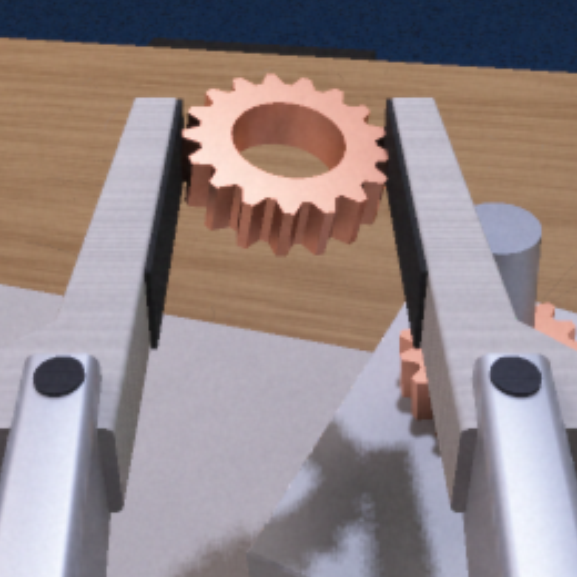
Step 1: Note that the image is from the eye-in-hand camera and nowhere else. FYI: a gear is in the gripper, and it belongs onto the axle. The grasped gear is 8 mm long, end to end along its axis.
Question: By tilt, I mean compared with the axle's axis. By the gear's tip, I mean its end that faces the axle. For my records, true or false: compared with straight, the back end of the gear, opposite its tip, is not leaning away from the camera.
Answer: True
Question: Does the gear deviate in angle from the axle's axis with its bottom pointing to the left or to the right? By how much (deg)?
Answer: 13° left
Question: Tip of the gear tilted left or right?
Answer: Left
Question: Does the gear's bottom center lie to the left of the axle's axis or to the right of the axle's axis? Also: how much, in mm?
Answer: 31 mm left
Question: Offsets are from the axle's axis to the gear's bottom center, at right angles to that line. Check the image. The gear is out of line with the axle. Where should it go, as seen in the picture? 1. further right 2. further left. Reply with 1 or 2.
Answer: 1
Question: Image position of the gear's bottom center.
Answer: (280, 180)
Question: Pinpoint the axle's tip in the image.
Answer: (497, 227)
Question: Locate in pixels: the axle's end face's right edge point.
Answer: (541, 227)
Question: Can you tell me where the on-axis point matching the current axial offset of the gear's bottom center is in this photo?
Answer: (500, 171)
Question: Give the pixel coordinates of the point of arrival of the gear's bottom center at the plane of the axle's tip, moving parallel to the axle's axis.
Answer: (285, 235)
